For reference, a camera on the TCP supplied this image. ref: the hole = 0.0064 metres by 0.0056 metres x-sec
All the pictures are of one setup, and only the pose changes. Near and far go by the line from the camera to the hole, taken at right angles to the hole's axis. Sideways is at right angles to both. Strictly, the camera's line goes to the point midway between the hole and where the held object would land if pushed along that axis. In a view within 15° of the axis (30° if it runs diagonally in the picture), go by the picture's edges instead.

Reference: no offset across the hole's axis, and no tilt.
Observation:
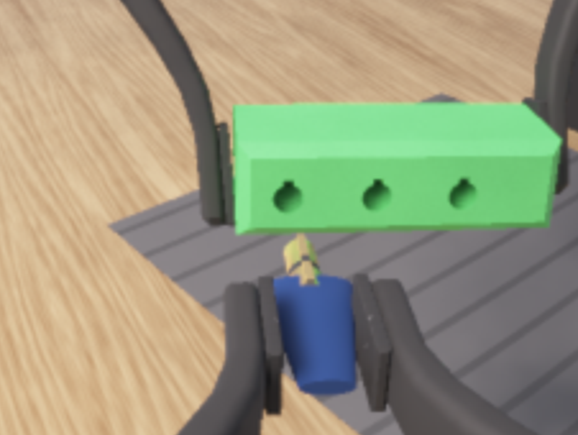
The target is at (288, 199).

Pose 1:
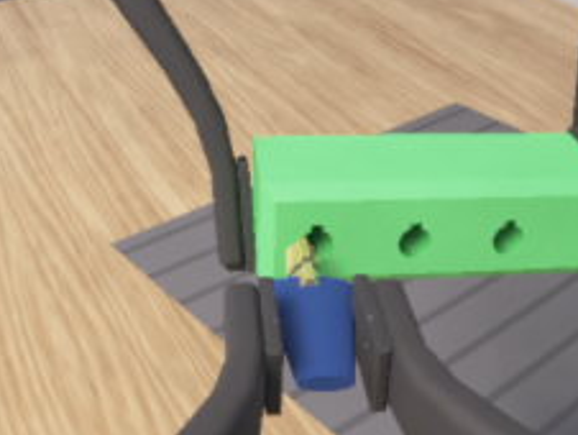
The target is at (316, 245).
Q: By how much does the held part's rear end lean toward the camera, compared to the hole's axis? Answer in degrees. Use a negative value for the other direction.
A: +2.1

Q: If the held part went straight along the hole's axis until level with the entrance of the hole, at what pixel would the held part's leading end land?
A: (299, 248)

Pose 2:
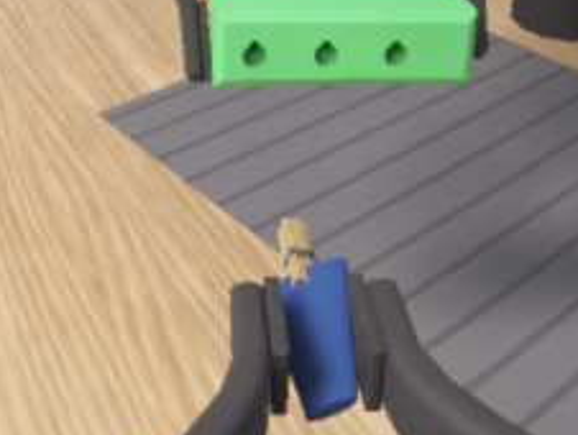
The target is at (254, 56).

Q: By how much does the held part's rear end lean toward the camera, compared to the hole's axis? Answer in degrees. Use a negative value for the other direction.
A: -6.8

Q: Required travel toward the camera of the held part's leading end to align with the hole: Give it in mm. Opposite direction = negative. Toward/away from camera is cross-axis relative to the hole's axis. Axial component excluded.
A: +3.7

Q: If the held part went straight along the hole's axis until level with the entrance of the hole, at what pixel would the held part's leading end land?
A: (258, 70)

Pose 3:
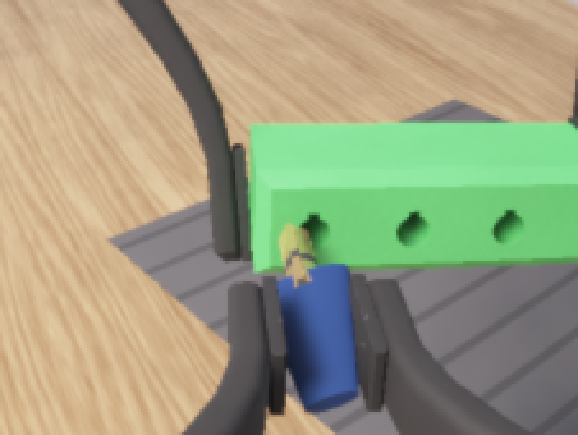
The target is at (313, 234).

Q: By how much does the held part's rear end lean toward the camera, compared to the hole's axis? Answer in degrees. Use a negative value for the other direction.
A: -7.8

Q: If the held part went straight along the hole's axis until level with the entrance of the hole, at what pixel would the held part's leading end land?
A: (293, 235)

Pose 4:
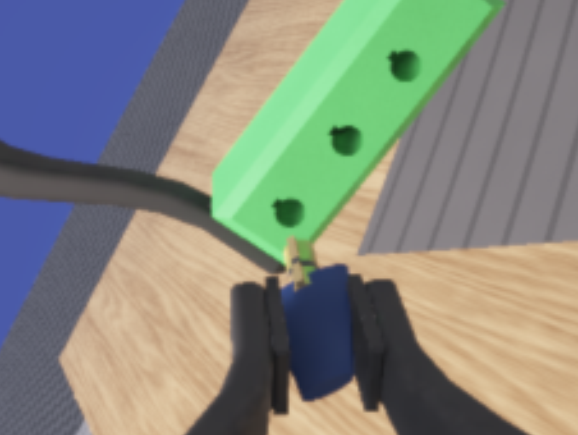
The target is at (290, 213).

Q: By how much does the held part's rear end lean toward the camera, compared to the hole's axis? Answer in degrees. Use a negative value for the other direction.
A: -2.0

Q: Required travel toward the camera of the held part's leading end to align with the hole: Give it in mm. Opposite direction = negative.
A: +0.1

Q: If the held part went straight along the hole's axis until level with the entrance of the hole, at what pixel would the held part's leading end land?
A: (290, 213)

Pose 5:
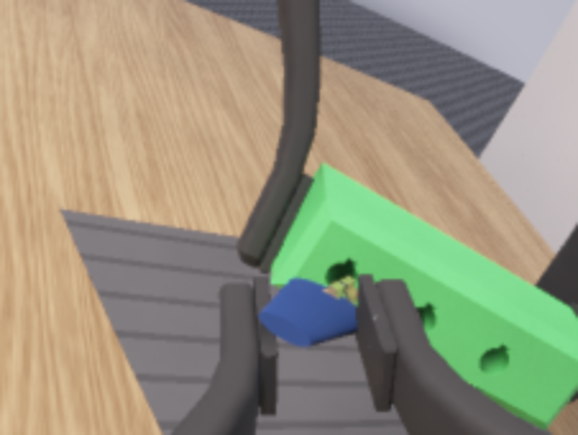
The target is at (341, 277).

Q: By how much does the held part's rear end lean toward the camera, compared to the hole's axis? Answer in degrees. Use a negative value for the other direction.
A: +19.4

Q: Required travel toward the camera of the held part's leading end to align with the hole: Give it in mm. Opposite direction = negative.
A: -0.2

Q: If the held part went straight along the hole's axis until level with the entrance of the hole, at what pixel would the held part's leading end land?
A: (341, 276)

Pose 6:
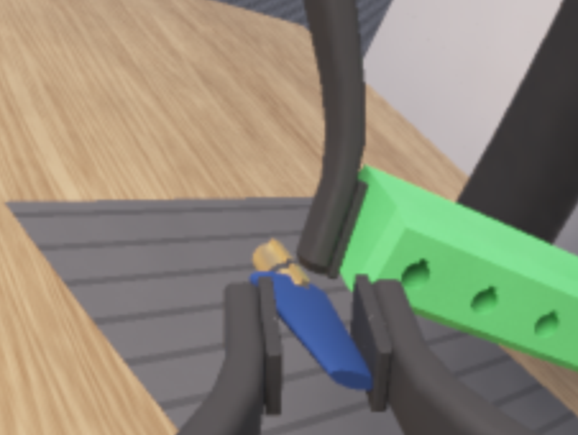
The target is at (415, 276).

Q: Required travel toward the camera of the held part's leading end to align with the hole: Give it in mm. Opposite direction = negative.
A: -25.4

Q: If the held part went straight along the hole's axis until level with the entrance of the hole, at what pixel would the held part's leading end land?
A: (253, 225)
